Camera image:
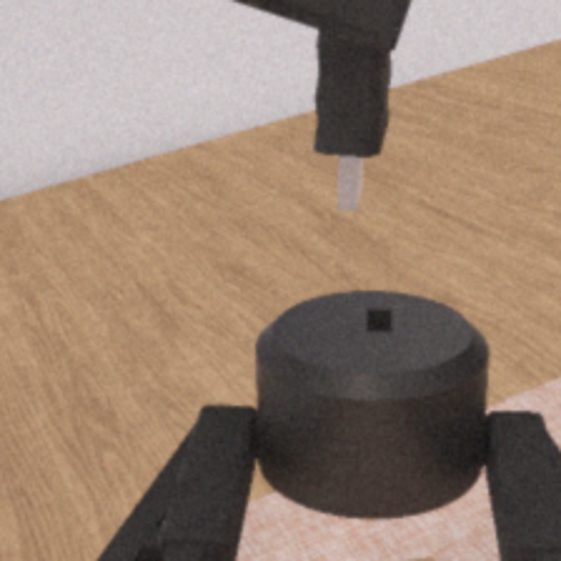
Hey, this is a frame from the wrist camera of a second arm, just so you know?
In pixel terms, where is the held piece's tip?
[349, 201]
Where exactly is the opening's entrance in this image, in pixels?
[379, 320]
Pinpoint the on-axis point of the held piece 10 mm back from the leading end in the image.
[353, 109]
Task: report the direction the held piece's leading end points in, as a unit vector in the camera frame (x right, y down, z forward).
[-0.04, 0.91, 0.41]
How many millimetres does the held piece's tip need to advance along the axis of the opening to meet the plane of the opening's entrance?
14.6 mm
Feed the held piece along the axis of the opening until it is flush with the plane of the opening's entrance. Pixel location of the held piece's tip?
[348, 328]
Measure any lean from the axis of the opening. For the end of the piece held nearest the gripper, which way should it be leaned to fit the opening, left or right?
left
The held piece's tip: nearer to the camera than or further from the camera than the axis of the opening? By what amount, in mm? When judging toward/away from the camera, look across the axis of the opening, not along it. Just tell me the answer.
2.3 mm nearer
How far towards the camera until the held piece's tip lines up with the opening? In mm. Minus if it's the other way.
-2.3
